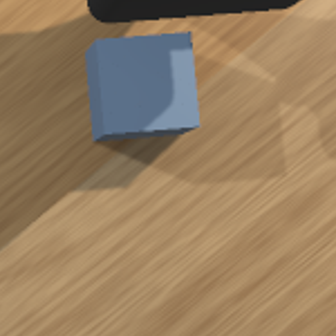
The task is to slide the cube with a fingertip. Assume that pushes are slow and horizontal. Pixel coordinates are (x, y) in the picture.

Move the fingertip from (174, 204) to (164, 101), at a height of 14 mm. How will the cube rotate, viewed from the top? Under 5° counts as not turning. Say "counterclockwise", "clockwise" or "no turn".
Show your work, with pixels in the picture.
In the picture, it goes mostly up.
The center of mass is at (140, 88).
The push's line passes right of the center of mass.
Pushing up, right of the center of mass, turns it counterclockwise.
Answer: counterclockwise
